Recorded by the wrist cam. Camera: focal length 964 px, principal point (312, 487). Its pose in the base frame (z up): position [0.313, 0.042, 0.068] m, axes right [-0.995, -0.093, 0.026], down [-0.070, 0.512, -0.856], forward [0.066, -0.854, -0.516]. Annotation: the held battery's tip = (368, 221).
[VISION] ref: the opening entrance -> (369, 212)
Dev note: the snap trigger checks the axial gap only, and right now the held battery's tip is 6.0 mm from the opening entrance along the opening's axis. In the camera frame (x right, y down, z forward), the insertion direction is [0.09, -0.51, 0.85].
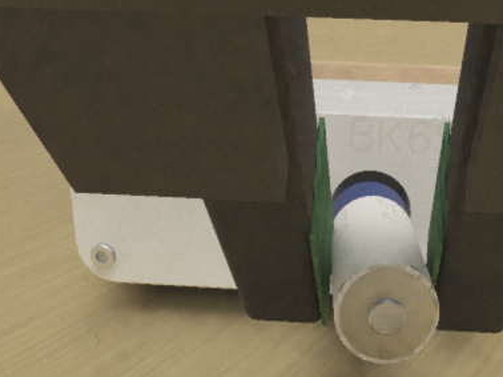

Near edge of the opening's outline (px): (376, 170)
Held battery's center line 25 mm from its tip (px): (376, 261)
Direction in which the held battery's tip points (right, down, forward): [0.00, -0.49, 0.87]
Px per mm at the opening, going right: 5.4
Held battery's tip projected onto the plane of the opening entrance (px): (369, 212)
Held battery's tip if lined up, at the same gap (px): (368, 221)
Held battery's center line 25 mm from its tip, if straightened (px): (361, 265)
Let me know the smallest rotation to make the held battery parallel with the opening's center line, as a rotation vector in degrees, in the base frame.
[-2, 0, -5]
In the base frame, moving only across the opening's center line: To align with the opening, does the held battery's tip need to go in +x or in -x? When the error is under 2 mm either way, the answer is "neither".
neither
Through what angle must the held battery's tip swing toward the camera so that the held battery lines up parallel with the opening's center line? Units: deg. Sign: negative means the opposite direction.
2
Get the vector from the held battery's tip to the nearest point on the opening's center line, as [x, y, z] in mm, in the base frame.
[0.0, 0.0, 0.1]
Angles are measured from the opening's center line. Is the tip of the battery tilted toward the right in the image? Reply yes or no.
no
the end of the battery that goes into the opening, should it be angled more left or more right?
right
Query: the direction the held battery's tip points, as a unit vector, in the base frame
[0.09, -1.00, -0.03]
